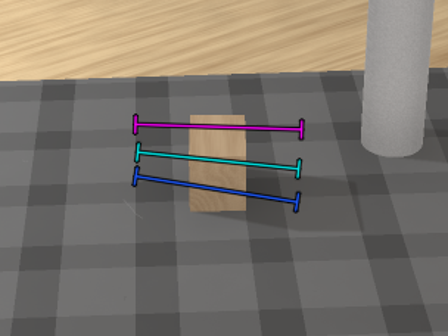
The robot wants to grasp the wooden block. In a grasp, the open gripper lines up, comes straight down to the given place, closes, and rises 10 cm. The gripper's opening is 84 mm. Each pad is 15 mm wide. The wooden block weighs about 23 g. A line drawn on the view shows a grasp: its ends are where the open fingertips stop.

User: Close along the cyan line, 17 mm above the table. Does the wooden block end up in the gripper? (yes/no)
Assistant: yes
